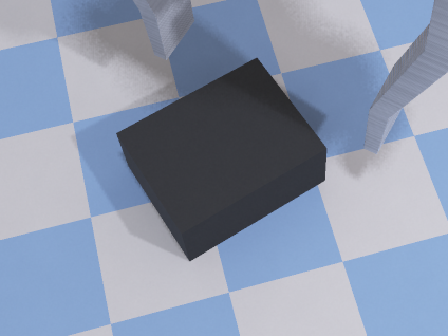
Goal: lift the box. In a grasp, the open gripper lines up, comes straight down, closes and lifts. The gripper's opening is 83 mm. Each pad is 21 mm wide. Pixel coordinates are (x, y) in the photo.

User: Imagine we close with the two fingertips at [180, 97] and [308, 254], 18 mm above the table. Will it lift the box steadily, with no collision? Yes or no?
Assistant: Yes
